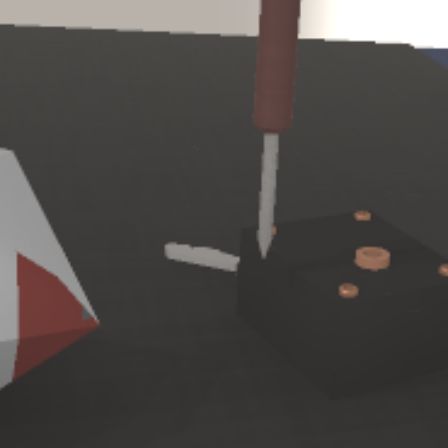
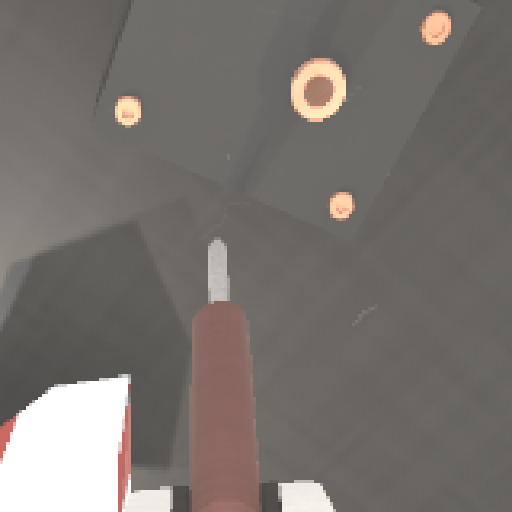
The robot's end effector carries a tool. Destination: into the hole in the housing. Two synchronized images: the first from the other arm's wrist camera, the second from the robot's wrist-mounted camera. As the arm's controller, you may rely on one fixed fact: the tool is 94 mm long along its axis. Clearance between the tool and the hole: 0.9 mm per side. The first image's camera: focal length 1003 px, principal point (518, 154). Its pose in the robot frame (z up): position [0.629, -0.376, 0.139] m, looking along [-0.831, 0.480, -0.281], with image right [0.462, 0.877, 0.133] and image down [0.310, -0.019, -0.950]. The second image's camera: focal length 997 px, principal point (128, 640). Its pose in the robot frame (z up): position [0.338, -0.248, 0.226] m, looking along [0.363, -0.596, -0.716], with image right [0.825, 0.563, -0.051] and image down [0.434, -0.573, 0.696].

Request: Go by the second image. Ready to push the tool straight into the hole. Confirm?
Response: No. Shift the tool 22 mm right and 22 mm toward the camera. Then slide it straight in.
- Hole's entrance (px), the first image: (373, 253)
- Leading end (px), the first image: (263, 257)
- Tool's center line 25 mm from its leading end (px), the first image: (269, 166)
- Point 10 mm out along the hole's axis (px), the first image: (376, 220)
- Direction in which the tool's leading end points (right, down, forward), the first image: [-0.13, 0.95, 0.28]
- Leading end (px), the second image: (217, 239)
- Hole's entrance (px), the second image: (318, 91)
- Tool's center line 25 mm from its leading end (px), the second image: (218, 297)
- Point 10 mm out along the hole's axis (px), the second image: (323, 109)
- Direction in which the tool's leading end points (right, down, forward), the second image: [0.05, -0.70, 0.72]
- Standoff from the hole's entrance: 2 mm
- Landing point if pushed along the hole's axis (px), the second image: (216, 236)
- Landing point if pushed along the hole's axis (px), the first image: (263, 263)
